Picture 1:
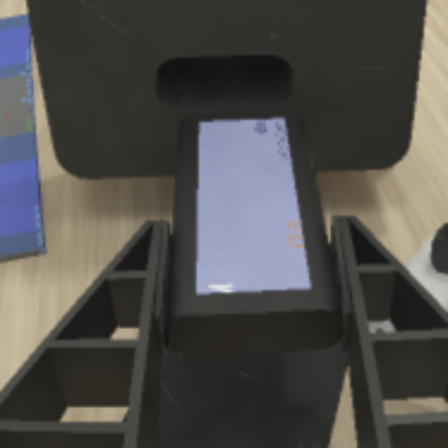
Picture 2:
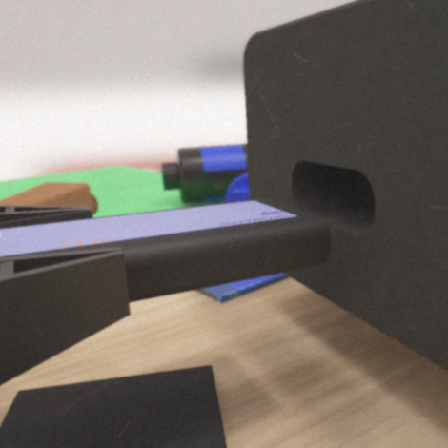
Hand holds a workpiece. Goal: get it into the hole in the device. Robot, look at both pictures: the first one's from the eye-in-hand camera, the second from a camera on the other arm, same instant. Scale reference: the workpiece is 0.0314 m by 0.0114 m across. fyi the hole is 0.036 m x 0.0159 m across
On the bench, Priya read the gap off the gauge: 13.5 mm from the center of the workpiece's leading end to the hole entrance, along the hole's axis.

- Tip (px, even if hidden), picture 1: (241, 130)
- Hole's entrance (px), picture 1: (224, 83)
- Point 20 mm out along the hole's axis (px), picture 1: (224, 124)
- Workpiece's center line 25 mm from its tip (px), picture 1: (245, 188)
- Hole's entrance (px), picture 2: (327, 195)
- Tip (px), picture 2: (292, 228)
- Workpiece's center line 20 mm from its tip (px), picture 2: (216, 240)
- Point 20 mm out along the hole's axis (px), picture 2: (259, 205)
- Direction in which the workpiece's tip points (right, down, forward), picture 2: [0.89, -0.09, 0.45]
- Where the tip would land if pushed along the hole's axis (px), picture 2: (337, 220)
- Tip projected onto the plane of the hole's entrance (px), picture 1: (241, 102)

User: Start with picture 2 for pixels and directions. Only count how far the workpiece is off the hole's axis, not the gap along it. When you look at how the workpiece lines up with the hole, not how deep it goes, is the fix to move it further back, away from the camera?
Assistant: Yes

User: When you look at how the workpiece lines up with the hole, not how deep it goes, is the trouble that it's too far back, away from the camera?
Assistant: No

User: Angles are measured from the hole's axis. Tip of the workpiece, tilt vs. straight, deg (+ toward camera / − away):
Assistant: -2°

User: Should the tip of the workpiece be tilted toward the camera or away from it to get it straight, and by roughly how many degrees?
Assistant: Toward the camera, 2°

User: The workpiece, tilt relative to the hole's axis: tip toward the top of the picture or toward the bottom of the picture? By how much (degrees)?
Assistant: Down, 2°

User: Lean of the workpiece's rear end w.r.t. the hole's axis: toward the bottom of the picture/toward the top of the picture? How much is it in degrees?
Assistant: Up, 2°

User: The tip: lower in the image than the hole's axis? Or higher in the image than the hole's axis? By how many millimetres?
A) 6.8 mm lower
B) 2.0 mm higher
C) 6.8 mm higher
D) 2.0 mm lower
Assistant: A

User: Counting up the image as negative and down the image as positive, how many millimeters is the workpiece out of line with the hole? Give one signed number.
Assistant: +6.8 mm

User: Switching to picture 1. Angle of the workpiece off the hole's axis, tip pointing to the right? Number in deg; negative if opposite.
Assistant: -1

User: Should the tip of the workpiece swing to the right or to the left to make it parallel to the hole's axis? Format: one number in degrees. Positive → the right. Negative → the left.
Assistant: 1

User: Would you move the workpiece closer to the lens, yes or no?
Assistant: Yes

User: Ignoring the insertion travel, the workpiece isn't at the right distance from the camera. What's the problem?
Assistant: It's too far from the camera.

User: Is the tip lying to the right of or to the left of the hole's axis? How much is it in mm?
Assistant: Right, 4.3 mm

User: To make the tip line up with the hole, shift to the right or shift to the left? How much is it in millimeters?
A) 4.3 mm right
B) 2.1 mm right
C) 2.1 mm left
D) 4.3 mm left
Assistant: D
